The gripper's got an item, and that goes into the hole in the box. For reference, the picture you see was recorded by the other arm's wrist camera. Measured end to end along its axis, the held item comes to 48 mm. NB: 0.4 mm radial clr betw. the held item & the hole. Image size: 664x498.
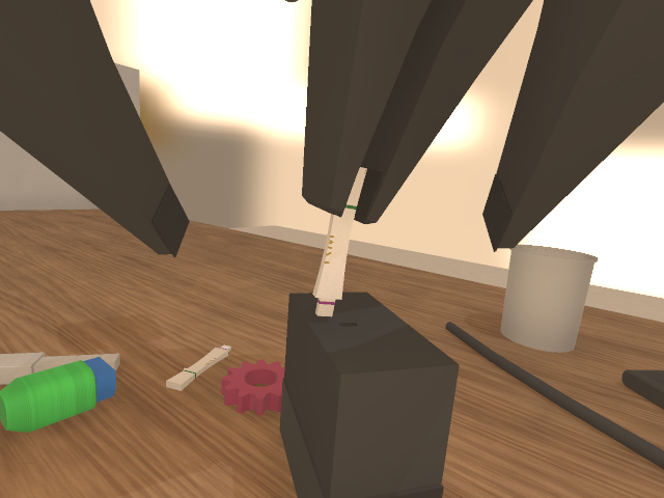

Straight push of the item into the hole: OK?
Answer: No. Tilt the item's top 6 degrees left, pivoting on its tip. Twist it 2 degrees clockwise, as seen from its top. Move the item 8 mm right. Then guide it straight in.

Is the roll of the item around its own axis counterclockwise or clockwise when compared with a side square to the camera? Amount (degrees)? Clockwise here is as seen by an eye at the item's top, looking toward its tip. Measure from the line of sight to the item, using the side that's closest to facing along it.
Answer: Can't tell exactly from this view: somewhere between 4 degrees clockwise and 27 degrees counterclockwise. I'd look again from closer, or from another side.

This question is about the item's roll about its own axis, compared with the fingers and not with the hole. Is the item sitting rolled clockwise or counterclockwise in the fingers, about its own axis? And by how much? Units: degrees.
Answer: Unclear from this view: somewhere between 39 degrees clockwise and 8 degrees clockwise. A closer look or another angle would help.

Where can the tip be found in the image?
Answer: (323, 315)

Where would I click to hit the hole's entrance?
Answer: (348, 324)

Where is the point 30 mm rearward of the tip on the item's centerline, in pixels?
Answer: (340, 224)

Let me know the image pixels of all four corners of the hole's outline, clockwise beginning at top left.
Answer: (338, 323), (355, 322), (358, 325), (341, 326)

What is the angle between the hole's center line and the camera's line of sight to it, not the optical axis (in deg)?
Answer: 69 degrees

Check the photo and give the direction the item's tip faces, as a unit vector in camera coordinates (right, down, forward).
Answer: [-0.18, 0.97, 0.15]

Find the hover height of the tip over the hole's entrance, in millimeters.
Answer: 2 mm

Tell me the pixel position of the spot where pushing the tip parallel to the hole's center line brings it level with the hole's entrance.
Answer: (323, 322)
